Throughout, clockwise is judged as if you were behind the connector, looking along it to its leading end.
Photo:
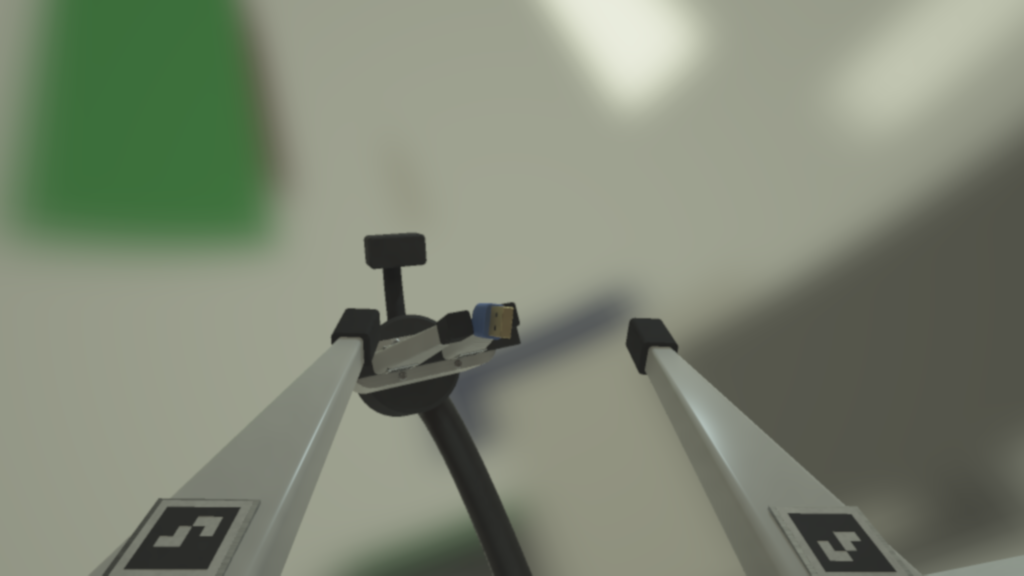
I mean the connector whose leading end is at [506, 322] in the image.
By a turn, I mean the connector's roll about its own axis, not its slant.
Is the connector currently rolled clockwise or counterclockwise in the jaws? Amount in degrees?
Counterclockwise, 15.7°
